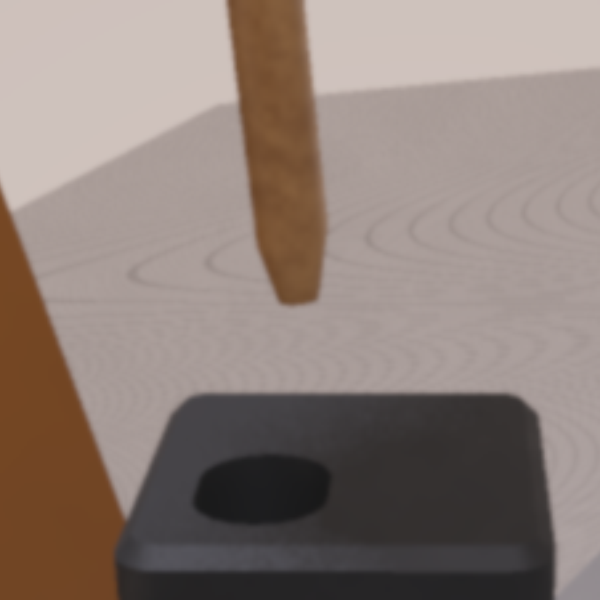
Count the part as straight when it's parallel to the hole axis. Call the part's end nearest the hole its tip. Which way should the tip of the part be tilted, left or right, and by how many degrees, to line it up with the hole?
Left, 4 degrees
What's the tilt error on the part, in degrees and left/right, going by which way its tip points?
4° right
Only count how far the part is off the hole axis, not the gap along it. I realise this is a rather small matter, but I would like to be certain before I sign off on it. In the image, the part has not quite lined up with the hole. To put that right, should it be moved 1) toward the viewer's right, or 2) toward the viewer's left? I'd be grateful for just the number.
2
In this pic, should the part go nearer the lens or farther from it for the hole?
Farther
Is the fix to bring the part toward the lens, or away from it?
Away from the lens, 3.2 mm.
